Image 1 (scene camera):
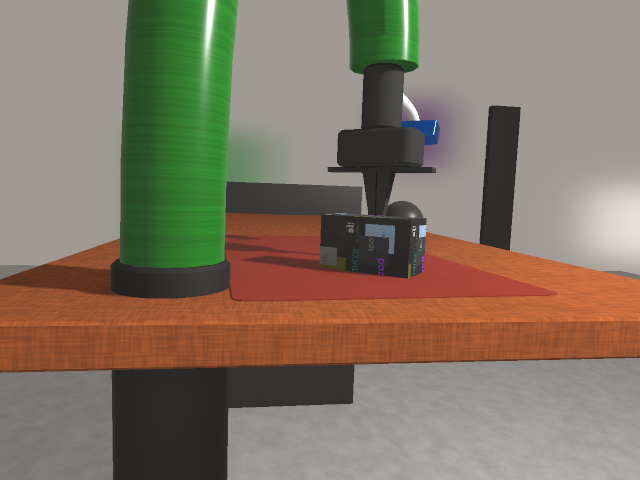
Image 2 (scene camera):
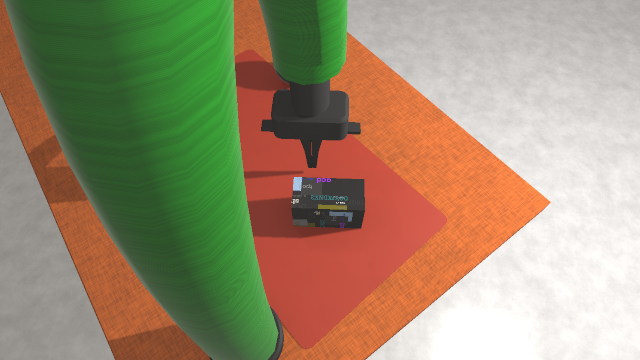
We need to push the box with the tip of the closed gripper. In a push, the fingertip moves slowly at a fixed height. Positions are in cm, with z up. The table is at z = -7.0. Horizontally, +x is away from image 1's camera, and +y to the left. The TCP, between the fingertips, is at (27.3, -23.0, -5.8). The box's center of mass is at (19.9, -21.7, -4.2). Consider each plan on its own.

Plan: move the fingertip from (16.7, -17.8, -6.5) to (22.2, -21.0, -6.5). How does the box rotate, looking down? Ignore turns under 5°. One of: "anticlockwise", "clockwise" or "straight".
clockwise

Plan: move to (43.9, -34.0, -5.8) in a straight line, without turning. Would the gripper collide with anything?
No

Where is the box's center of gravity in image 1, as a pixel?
(372, 243)

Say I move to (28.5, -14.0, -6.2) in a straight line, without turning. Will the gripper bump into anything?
No.

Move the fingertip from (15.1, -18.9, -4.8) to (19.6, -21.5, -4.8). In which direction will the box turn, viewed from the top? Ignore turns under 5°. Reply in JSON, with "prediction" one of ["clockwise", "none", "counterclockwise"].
{"prediction": "none"}

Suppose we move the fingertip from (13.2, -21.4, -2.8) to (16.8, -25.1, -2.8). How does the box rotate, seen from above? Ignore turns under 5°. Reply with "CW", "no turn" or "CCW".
CCW

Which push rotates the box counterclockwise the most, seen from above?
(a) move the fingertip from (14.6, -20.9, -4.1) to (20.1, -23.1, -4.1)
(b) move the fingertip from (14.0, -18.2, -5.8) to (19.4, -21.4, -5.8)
(a)

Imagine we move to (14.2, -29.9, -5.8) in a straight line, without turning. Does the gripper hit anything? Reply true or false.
true

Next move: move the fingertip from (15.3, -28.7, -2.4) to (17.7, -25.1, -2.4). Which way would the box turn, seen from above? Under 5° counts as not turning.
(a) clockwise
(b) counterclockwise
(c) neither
c

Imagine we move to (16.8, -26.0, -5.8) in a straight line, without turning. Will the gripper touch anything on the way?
Yes.

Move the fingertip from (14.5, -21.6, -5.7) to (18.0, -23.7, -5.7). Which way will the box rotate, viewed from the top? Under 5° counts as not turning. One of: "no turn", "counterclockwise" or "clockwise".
counterclockwise

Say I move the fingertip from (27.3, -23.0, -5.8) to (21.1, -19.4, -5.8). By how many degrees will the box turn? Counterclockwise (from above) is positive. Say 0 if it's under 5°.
26

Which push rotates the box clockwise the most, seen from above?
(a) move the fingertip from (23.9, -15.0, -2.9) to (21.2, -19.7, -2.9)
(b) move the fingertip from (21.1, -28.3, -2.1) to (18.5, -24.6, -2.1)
(b)
